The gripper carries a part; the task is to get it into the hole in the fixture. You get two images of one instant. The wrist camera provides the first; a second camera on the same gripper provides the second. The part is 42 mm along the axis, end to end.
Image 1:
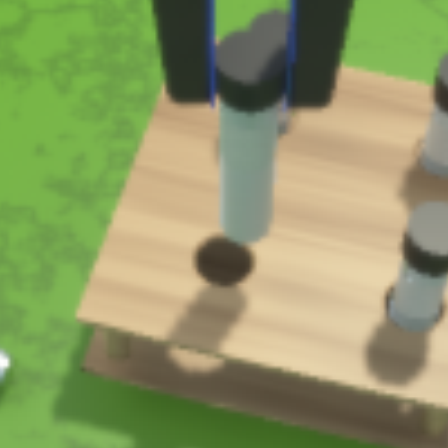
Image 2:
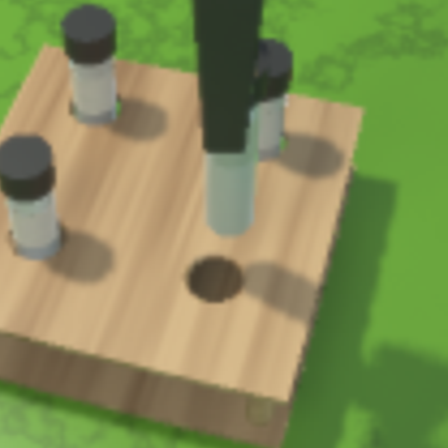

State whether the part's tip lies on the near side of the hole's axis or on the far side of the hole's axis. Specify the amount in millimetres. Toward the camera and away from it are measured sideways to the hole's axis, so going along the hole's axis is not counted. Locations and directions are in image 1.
1.9 mm to the near side
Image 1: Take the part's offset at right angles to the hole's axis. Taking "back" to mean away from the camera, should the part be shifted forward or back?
back
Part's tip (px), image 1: (245, 225)
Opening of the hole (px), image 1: (224, 259)
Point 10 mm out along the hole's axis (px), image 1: (226, 227)
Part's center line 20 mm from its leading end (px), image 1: (248, 151)
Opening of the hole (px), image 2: (215, 277)
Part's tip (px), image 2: (228, 219)
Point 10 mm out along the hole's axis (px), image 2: (216, 245)
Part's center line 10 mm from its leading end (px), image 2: (229, 185)
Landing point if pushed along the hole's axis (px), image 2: (226, 263)
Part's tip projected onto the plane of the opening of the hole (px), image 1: (241, 269)
